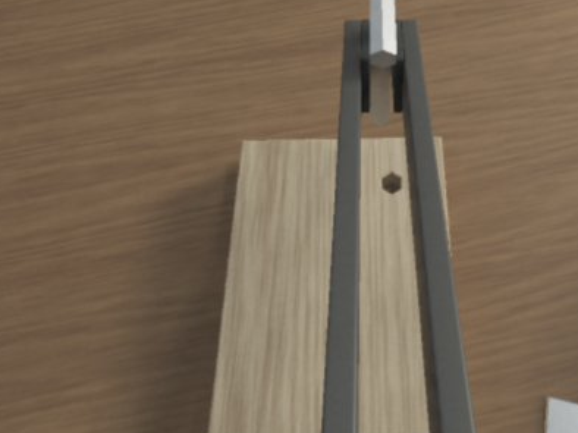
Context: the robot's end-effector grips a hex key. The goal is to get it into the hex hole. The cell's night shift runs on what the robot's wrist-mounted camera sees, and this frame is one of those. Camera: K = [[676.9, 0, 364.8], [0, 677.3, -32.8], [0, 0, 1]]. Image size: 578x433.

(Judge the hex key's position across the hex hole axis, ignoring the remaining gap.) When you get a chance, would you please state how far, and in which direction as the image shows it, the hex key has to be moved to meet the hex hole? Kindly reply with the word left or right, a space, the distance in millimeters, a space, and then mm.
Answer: right 2.5 mm
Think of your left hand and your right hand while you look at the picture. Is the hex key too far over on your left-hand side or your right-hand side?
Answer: It's too far over on the left-hand side.
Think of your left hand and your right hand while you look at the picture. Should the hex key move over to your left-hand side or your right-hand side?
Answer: It should move over to the right-hand side.
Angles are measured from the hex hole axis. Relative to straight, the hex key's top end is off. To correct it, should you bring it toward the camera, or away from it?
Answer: toward
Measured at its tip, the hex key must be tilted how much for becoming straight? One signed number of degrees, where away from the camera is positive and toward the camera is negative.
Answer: +8°
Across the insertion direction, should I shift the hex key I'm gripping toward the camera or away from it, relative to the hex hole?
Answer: I should shift it toward the camera.
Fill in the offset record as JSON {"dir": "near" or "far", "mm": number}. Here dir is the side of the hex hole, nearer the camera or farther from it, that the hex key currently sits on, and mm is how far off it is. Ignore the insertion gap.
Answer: {"dir": "far", "mm": 7.9}
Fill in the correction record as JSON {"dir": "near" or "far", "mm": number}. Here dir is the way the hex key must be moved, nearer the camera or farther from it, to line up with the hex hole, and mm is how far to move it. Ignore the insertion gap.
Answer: {"dir": "near", "mm": 7.9}
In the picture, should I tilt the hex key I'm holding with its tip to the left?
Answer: No
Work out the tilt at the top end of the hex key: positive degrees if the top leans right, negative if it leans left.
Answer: +2°
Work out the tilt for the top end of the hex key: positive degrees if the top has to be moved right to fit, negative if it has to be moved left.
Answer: -2°
